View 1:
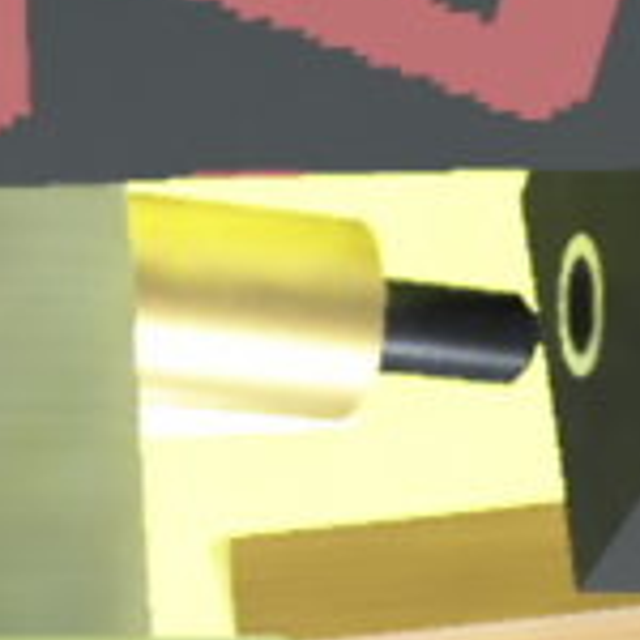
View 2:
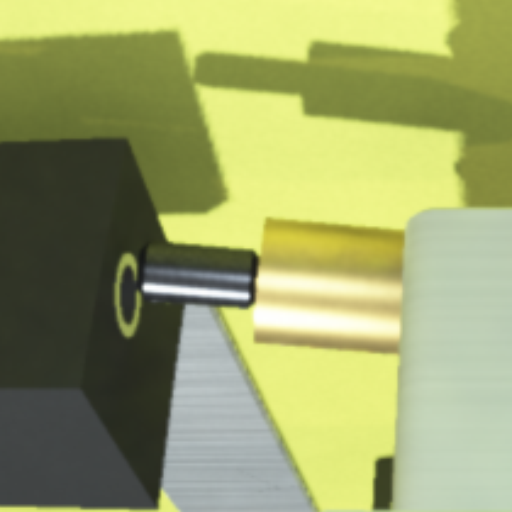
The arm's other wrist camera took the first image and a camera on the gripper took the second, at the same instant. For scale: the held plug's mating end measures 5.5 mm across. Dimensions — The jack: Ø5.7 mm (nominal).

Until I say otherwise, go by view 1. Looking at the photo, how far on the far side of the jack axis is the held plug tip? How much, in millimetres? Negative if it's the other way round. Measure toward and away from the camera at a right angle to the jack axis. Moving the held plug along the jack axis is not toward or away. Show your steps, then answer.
View 1: tip at [524, 340], jack at [581, 305]
View 2: tip at [139, 269], jack at [127, 295]
Let g be the gap along the axis, d the offset away from view 1's camera, and s the offset downward in view 1
s ≈ 2.0 mm
In view 1 it looks 3.2 mm out along the axis: 0.95 g + 0.3 d = 3.2
In view 2 it looks -2.2 mm across the axis (down is positive): -0.87 d + 0.49 s = -2.2
Solving: g = 2.2 mm, d = 3.7 mm
Answer: 3.7
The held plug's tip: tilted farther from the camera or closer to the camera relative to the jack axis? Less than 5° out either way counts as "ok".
farther
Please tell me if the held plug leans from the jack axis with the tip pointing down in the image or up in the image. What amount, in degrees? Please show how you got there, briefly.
Tip at [524, 340]
20 mm back along its center line: [190, 303]
If it were straight, that would be at [176, 339]
The difference has a component of 35.5 px up in the image
At about 18.31 px/mm, that's 35.5 / 18.31 = 1.9 mm
Its back end leans asin(1.9 / 20) = 5° that way, so its tip points down in the image
Answer: down, 5°
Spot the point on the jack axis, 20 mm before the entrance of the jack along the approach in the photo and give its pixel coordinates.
[226, 303]
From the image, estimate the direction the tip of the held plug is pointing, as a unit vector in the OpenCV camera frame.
[0.98, 0.09, 0.18]
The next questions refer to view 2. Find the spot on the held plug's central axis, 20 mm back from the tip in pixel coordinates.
[358, 288]
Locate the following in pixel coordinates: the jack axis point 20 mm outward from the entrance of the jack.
[338, 293]
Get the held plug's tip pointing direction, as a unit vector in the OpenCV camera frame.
[-0.98, -0.08, -0.19]
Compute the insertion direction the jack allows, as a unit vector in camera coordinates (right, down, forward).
[-1.00, 0.00, -0.02]
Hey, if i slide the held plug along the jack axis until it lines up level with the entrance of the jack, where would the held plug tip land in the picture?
[116, 270]
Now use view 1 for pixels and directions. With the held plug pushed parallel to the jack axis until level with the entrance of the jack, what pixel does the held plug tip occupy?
[561, 340]
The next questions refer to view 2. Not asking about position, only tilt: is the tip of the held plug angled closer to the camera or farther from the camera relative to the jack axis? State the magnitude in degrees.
closer, 9°
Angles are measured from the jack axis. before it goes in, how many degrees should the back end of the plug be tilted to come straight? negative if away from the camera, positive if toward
+9°
